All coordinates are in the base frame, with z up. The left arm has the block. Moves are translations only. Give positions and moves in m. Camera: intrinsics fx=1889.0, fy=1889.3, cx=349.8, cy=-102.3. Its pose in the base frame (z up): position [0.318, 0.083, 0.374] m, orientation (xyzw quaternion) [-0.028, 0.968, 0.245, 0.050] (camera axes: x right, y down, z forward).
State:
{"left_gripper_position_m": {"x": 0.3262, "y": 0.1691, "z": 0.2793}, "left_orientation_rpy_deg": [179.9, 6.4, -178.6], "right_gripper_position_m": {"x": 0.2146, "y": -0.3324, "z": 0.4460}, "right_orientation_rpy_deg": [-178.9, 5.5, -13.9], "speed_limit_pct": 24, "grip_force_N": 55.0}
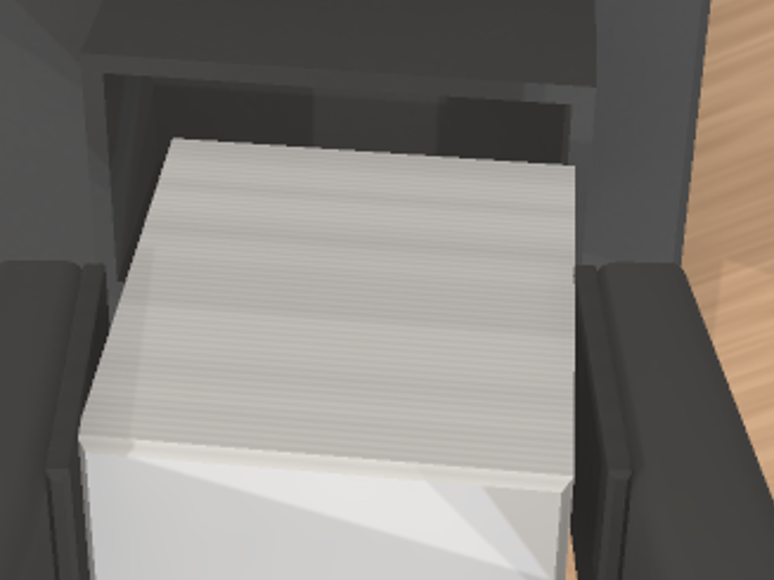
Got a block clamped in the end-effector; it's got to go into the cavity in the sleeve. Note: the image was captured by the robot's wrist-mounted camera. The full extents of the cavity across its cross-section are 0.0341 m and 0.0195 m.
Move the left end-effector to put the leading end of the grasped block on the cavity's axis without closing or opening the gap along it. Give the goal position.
{"x": 0.3294, "y": 0.1701, "z": 0.2793}

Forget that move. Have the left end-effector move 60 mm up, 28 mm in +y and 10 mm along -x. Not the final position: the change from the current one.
{"x": -0.0100, "y": 0.0280, "z": 0.0600}
